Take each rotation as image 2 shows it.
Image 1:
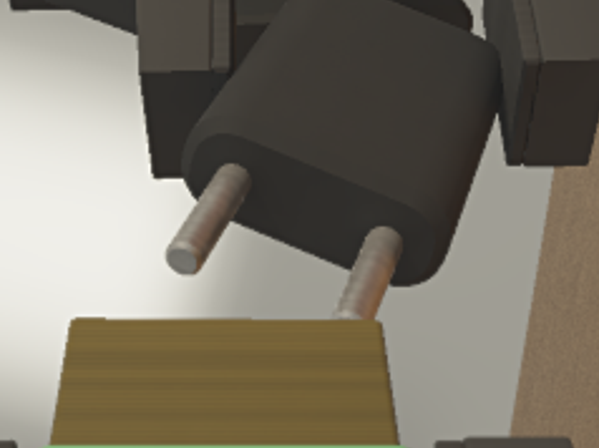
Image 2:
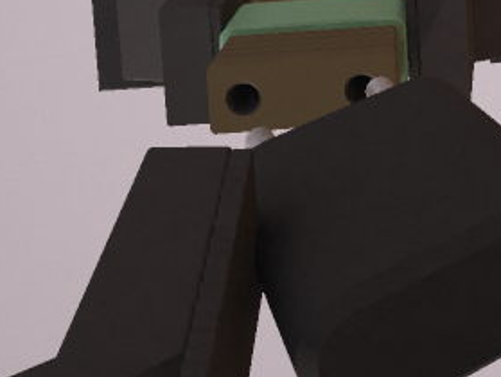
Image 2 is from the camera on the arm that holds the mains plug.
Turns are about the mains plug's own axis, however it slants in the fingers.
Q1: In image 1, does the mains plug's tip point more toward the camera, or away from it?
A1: Toward

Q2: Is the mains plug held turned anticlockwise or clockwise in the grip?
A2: Anticlockwise

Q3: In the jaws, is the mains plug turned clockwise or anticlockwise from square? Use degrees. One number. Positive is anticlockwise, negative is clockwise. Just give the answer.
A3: +17
